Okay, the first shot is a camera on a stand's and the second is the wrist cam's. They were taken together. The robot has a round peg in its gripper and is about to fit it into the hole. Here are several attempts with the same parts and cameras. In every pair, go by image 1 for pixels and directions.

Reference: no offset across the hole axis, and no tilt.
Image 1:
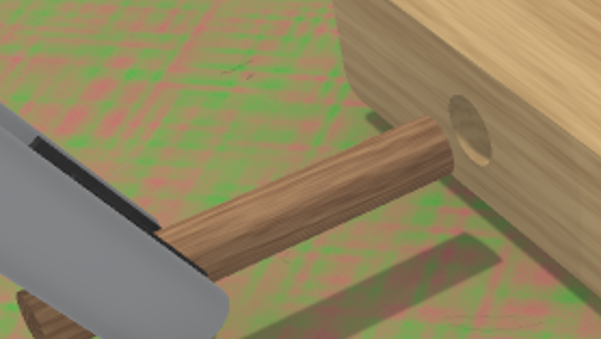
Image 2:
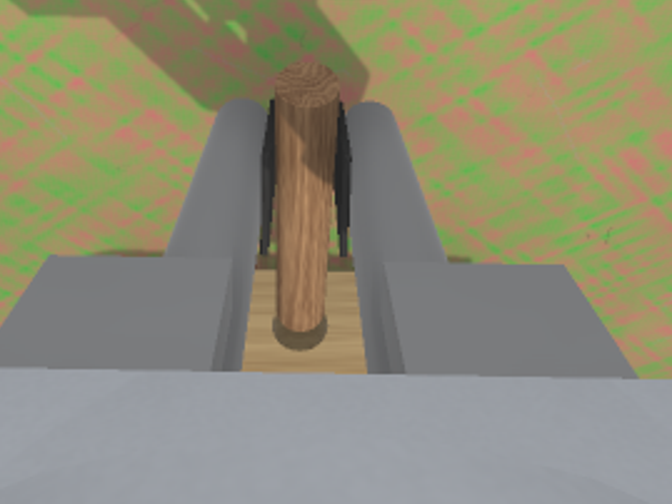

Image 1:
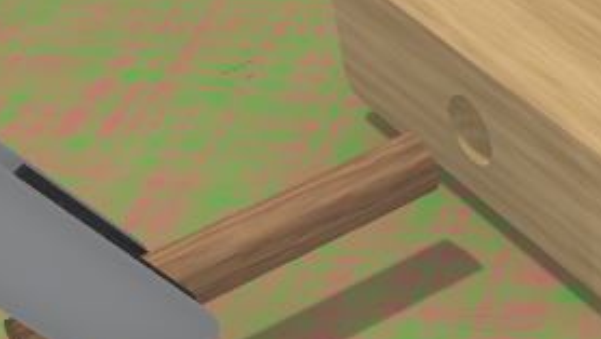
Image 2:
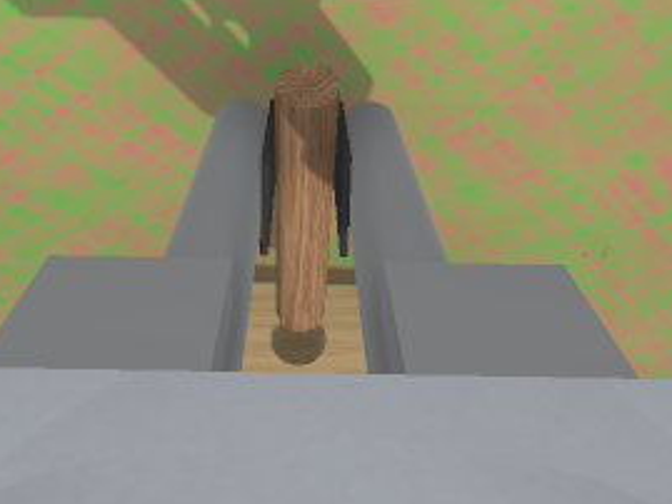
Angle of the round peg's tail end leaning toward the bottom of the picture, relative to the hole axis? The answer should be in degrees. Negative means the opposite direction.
+1
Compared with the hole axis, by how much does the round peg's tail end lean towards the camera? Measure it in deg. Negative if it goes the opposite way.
+1
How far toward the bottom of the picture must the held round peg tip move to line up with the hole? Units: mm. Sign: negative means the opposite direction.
-1.9

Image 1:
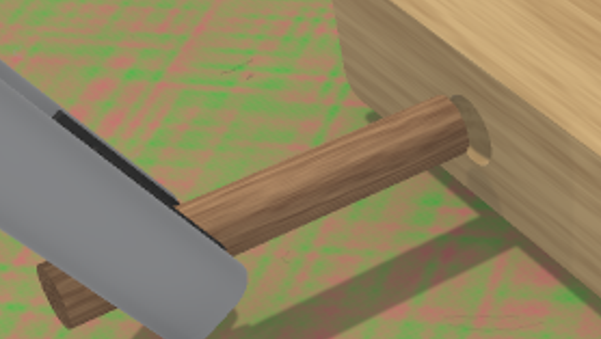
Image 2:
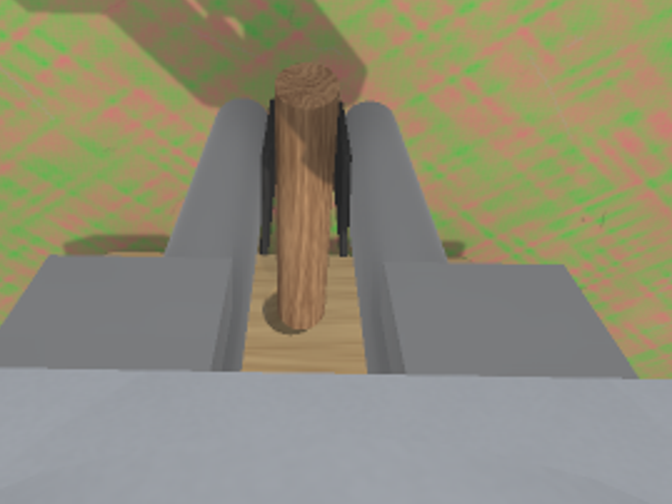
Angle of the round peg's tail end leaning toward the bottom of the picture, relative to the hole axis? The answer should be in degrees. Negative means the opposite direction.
0
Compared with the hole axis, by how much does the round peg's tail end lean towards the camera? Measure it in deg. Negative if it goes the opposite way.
0
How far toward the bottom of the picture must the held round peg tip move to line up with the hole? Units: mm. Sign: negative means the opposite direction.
+2.8

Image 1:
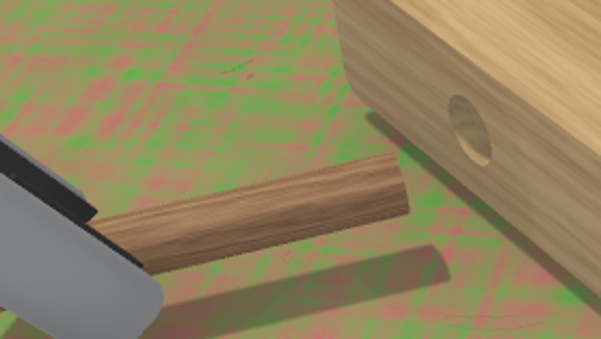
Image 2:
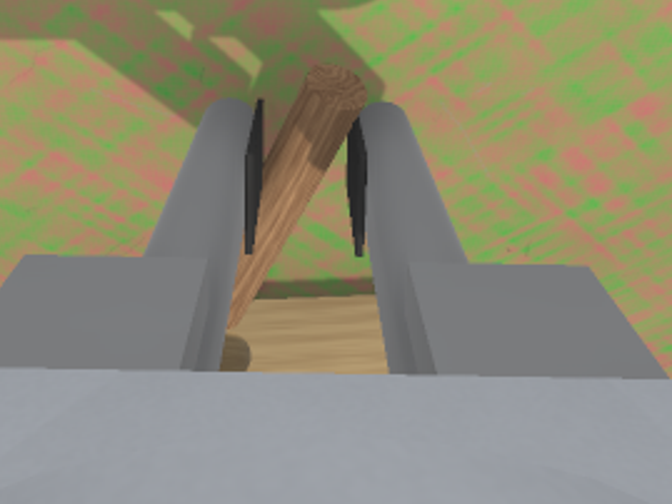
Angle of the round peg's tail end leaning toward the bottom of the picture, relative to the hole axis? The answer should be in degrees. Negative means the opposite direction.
-11
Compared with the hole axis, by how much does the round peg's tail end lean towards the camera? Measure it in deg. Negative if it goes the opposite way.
-15
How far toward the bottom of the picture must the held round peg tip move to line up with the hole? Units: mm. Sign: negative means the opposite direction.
-4.3

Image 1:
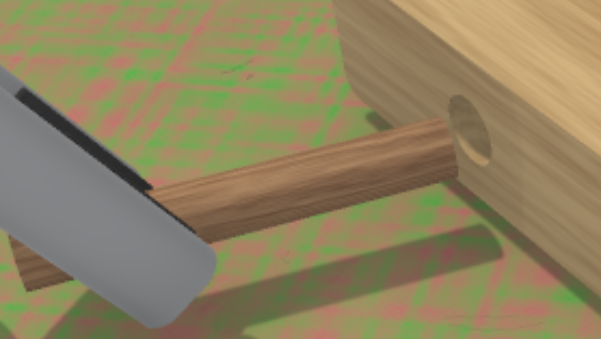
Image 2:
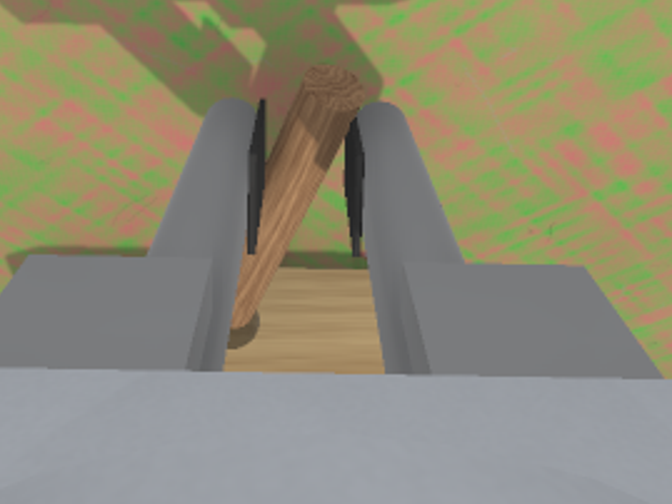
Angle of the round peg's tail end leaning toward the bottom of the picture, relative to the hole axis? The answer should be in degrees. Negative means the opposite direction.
-9
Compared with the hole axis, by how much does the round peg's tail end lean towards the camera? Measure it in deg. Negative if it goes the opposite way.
-13
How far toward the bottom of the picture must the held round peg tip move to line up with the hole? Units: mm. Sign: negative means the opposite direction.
-1.5

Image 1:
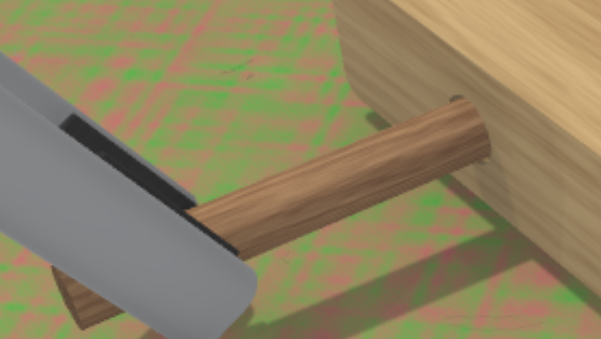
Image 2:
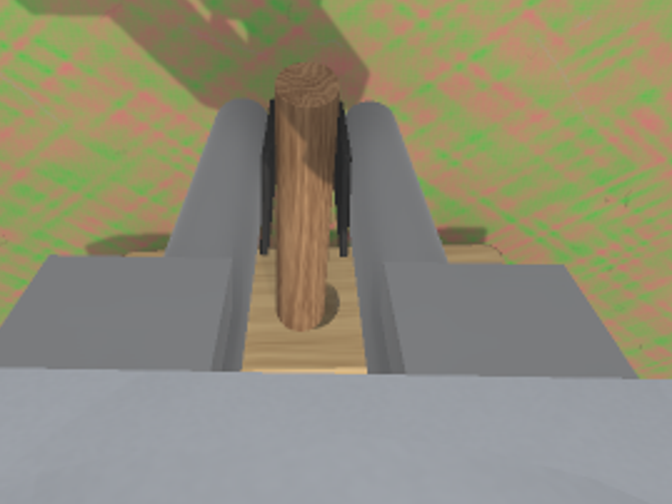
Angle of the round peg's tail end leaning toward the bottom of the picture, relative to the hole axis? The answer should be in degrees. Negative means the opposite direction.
-1
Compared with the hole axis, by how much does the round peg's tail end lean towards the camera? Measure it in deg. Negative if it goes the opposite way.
-4
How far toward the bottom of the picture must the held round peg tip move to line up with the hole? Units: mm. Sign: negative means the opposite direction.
+0.1
